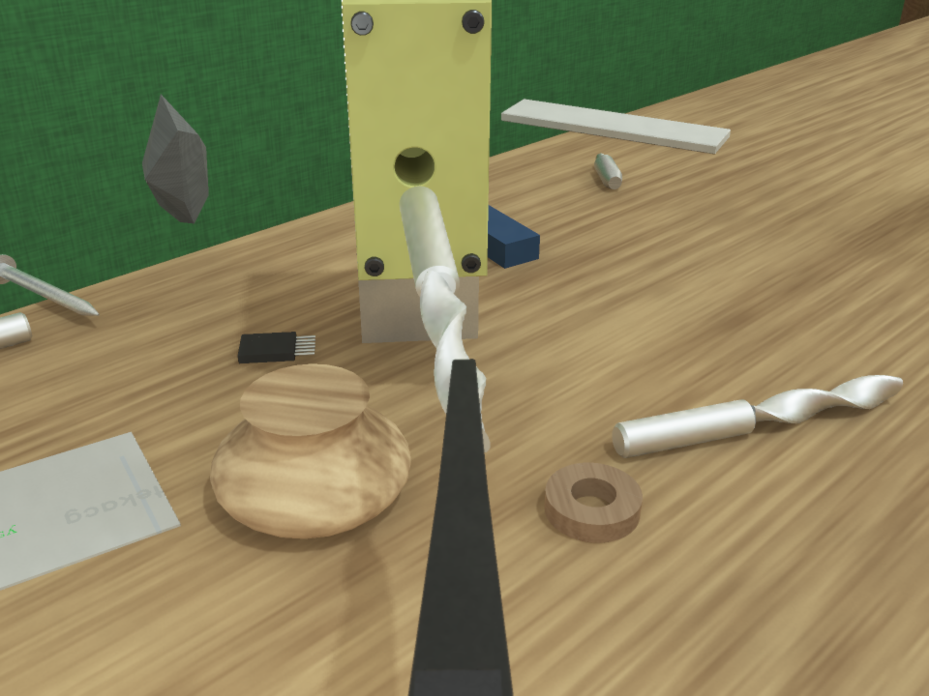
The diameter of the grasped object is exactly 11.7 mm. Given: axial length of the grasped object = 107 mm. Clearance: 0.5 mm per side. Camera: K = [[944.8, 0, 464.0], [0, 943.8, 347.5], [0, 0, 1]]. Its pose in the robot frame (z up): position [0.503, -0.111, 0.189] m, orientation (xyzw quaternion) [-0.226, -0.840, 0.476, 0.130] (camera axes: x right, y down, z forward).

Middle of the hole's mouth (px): [414, 167]
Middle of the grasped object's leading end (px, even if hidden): [418, 201]
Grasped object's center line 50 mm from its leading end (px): [439, 291]
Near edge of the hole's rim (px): [412, 148]
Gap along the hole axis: 14.8 mm
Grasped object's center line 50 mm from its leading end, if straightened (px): [426, 276]
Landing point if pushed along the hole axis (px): [416, 184]
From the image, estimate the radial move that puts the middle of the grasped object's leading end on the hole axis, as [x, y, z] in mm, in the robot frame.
[0.3, -0.1, 5.5]
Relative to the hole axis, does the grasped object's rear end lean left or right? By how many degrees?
Right, 3°
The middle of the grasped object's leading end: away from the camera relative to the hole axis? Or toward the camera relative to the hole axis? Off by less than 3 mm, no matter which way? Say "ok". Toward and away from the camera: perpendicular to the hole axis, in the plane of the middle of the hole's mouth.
Away
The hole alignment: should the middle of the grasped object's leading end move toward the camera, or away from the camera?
Toward
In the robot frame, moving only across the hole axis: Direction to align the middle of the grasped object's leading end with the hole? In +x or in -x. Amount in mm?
+x, 0.3 mm
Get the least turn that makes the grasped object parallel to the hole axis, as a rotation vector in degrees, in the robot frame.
[5, -2, -4]
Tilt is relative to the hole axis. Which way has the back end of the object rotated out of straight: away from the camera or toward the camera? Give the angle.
Away from the camera, 6°
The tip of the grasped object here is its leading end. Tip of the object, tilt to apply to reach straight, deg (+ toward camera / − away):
-6°
